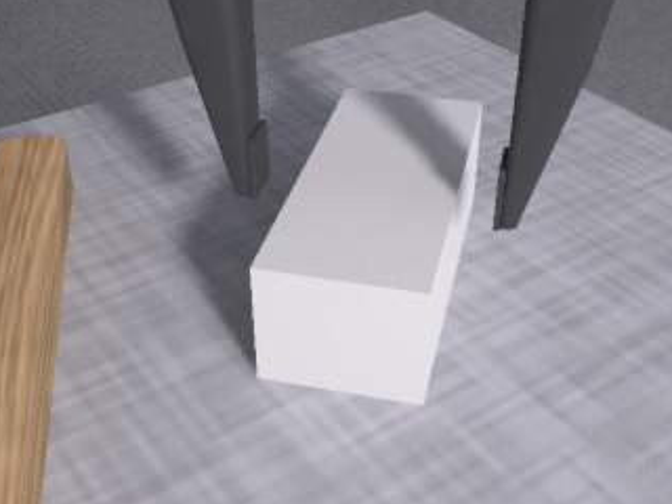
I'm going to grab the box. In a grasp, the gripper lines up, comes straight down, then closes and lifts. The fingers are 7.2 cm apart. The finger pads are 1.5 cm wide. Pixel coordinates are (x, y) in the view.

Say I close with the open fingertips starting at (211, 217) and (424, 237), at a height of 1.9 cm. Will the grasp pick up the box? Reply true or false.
false
